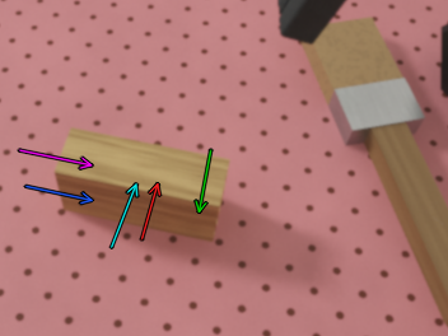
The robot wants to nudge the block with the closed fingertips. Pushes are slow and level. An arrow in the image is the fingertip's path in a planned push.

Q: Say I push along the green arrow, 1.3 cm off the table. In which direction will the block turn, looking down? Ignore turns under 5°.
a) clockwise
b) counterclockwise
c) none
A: a

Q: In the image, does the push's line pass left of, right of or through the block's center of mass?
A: Right of it

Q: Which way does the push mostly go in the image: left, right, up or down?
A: down
